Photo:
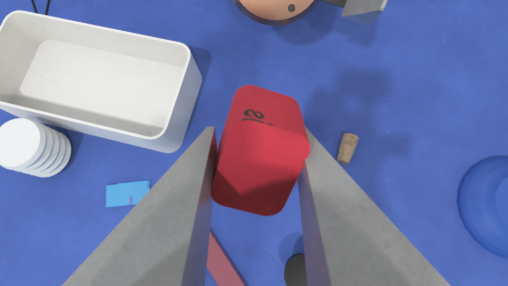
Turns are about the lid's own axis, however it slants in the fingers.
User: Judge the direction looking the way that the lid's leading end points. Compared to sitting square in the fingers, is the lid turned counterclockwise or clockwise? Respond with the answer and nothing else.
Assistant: Clockwise

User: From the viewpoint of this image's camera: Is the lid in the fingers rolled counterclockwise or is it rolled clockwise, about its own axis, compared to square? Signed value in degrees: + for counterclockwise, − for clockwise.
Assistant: -18

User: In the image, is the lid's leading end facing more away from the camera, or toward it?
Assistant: Away
